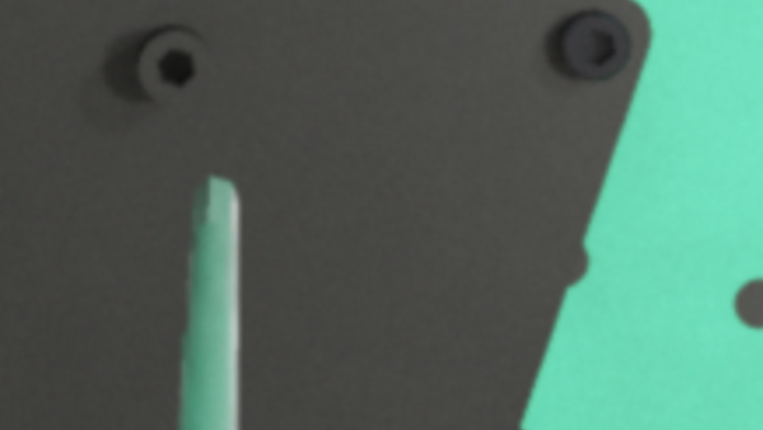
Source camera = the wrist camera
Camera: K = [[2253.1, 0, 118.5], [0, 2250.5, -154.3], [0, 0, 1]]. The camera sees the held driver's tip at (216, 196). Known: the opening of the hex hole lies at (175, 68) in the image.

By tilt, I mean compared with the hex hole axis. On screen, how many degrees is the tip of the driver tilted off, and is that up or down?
6°, up
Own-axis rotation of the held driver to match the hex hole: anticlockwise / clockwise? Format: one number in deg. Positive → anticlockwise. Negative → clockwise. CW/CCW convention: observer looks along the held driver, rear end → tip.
-2
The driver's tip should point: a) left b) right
a
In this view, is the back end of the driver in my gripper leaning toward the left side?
Yes
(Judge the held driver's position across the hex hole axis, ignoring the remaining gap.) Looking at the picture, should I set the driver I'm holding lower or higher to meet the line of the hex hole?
higher
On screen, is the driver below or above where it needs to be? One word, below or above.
below
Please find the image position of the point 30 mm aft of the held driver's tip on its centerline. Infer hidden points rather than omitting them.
(209, 361)
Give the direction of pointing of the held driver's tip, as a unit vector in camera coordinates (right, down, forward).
[0.06, -0.20, 0.98]
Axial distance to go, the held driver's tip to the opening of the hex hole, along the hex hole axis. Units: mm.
Unclear from nearly end-on: probably 24 to 46 mm. A side view would settle it.
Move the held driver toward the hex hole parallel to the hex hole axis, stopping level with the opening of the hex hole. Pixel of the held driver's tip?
(189, 95)
